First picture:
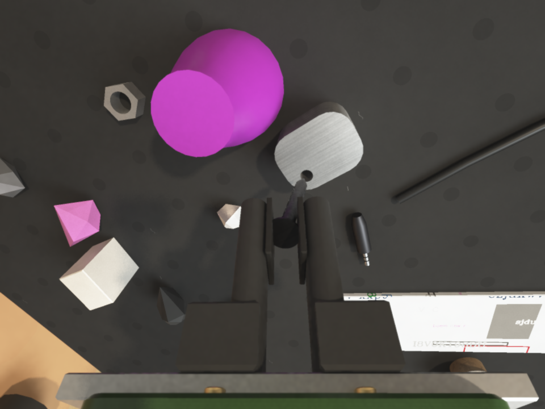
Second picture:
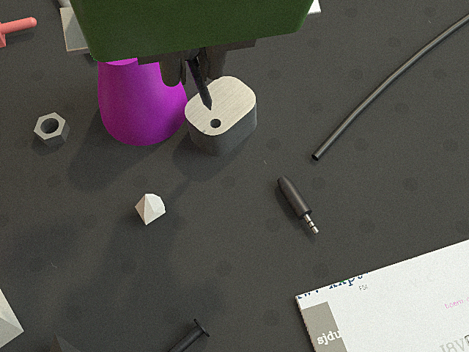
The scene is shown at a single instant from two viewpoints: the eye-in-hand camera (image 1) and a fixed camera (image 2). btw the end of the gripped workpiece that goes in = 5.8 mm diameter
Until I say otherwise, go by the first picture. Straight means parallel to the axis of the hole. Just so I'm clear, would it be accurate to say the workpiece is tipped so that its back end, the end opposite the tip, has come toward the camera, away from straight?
Yes

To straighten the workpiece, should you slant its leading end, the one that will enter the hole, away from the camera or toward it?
toward

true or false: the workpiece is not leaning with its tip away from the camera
false

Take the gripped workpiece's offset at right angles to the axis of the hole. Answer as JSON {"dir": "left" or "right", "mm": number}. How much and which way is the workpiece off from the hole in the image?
{"dir": "left", "mm": 1.6}

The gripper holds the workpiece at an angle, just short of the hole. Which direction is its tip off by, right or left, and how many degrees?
Right, 7 degrees

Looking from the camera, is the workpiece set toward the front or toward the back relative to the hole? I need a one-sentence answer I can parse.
It is set toward the front.
